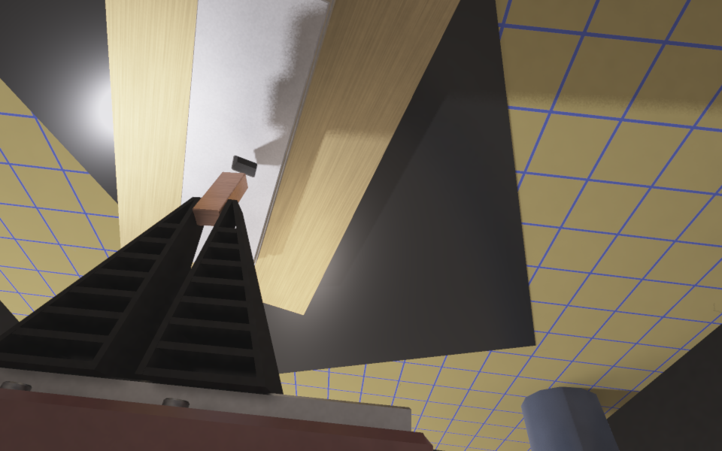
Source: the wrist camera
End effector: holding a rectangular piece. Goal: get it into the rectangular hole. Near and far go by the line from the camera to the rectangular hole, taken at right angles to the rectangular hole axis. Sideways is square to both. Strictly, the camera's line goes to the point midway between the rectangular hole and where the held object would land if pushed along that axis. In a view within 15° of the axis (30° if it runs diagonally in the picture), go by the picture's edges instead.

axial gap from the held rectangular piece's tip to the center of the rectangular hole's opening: 9.8 mm
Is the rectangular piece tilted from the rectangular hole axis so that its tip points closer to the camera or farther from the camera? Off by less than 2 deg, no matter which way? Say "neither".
farther
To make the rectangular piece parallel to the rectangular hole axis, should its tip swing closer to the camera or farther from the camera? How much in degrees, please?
closer, 3 deg
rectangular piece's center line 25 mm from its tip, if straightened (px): (207, 221)
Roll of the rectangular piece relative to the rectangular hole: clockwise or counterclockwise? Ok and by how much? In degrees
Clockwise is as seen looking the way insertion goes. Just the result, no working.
counterclockwise, 20 deg
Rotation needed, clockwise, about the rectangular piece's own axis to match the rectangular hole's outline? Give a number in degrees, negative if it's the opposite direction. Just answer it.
20
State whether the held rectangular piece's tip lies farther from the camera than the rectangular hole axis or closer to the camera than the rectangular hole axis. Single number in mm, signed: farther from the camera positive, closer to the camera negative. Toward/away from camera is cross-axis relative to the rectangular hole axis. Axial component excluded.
0.1
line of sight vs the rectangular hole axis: 37 deg
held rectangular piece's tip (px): (235, 179)
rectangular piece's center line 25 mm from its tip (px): (207, 218)
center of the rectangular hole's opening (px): (244, 166)
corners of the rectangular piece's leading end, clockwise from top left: (221, 171), (245, 172), (248, 188), (225, 186)
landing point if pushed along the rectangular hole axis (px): (244, 166)
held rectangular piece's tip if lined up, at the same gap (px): (235, 179)
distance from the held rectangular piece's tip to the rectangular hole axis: 0.1 mm
